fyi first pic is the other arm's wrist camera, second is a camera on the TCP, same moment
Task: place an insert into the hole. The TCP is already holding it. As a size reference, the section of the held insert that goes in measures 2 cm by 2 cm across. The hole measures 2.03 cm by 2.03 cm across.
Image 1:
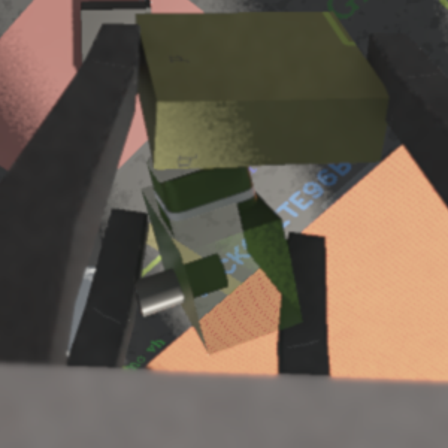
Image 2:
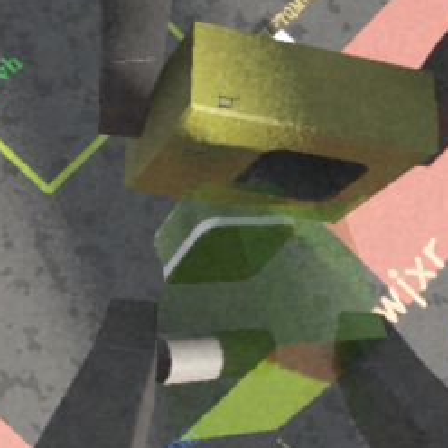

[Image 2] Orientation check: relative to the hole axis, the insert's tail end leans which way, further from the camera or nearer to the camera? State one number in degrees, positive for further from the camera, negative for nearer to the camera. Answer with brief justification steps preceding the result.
If it were straight, the insert would be seen about 69° from end-on
It's seen about 62° from end-on
Its tail end leans 69 - 62 = 7° nearer to the camera, so its tip points further from the camera
Answer: -7
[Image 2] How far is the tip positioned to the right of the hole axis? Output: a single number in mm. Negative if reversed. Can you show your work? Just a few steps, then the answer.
Tip at (215, 212), hole at (298, 177)
Gap along the axis ≈ 10.0 mm
Pushed straight in, it lands at (217, 162)
Its miss has a component of 81.1 px to the left
Scale that way ≈ 5.3 px/mm
Offset = 81.1 / 5.3 = 15.3 mm
Answer: -15.3
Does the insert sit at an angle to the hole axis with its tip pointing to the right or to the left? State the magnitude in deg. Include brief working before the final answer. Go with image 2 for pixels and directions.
Tip at (215, 212)
30 mm back along its center line: (265, 356)
If it were straight, that would be at (210, 370)
The difference has a component of 55.2 px to the right
At about 5.66 px/mm, that's 55.2 / 5.66 = 9.8 mm
Its tail end leans asin(9.8 / 30) = 19° that way, so its tip points to the left
Answer: Left, 19 degrees
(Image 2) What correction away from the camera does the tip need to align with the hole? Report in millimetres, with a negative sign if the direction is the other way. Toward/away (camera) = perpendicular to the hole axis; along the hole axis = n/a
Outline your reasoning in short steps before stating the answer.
Image 2: tip at (215, 212), hole at (298, 177)
Image 1: tip at (194, 156), hole at (271, 116)
Let g be the gap along the axis, d the offset away from image 2's camera, and s the offset to the right in image 2
s ≈ -15.3 mm
In image 2 it looks 6.5 mm out along the axis: 0.92 g + 0.39 d + 0.01 s = 6.5
In image 1 it looks 11.2 mm out along the axis: 0.86 g - 0.5 d + 0.05 s = 11.2
Solving: g = 10.0 mm, d = -6.6 mm
Answer: 6.6
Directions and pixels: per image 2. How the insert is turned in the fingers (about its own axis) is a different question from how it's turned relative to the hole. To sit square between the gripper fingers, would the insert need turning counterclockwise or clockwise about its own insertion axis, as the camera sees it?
Counterclockwise
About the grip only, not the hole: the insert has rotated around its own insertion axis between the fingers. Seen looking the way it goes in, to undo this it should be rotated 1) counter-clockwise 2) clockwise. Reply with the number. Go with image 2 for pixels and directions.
1
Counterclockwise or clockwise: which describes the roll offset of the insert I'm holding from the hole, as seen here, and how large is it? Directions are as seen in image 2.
Clockwise, 7°.
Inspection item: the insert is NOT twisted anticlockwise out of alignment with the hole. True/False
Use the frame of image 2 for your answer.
True
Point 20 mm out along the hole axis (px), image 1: (261, 190)
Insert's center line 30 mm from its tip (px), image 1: (223, 273)
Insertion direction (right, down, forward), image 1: [0.05, -0.89, -0.46]
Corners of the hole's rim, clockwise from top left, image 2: (229, 186), (270, 148), (371, 166), (323, 202)
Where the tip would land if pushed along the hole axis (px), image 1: (197, 118)
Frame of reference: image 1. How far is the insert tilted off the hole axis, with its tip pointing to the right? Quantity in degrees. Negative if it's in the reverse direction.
-18
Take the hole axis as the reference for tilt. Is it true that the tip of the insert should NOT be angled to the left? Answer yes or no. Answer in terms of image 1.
yes
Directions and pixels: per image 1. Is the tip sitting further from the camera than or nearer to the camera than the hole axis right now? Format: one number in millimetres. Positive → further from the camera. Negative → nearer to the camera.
-4.4
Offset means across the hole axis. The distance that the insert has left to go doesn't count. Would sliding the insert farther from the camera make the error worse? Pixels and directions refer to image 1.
No
